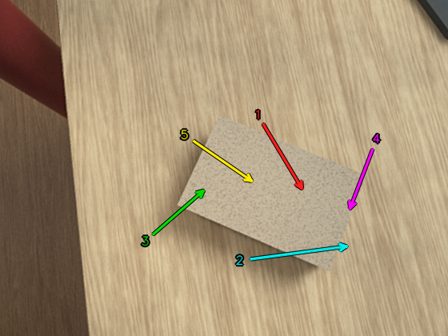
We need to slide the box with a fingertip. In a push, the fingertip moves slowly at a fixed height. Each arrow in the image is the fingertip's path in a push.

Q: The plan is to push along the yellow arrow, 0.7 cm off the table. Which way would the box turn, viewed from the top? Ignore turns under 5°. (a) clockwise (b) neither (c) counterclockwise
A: b
